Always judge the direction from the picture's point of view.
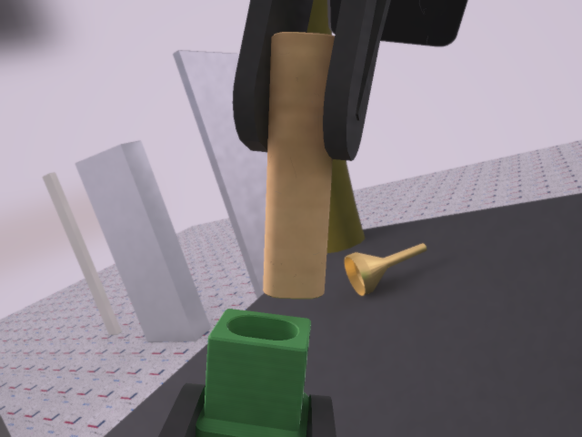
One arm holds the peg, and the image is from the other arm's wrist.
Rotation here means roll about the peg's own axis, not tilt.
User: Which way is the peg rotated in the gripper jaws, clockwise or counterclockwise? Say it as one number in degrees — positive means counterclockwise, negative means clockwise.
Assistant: 22
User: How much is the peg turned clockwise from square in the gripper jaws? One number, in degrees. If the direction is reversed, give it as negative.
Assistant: -22
